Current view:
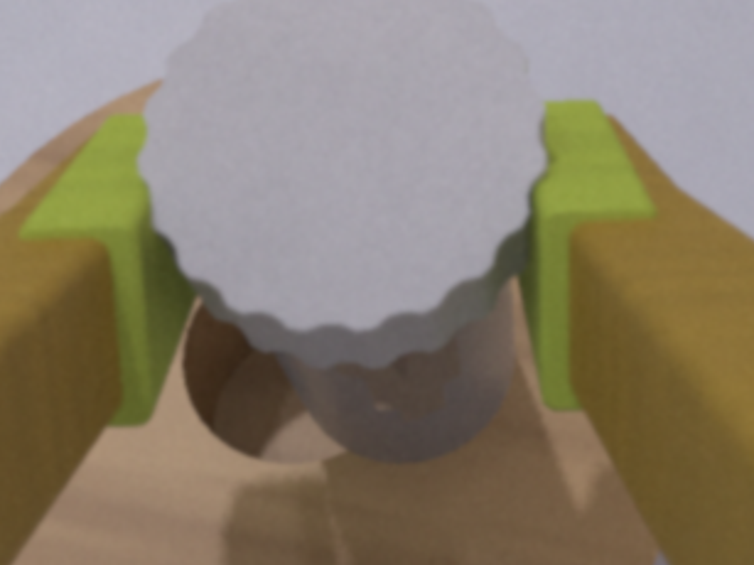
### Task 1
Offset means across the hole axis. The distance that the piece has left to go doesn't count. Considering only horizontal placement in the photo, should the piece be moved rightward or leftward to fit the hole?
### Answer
It should be moved leftward.
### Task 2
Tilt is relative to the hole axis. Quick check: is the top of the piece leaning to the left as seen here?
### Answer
Yes.
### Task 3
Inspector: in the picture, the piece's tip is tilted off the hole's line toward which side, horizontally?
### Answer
Right
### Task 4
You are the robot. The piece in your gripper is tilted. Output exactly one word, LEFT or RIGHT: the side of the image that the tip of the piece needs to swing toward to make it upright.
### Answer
LEFT
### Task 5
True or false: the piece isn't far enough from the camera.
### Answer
True
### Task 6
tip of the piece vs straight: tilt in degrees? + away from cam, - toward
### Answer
+4°
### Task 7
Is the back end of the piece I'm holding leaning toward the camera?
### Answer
Yes.
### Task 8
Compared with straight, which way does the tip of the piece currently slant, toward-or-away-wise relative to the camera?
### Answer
Away from the camera
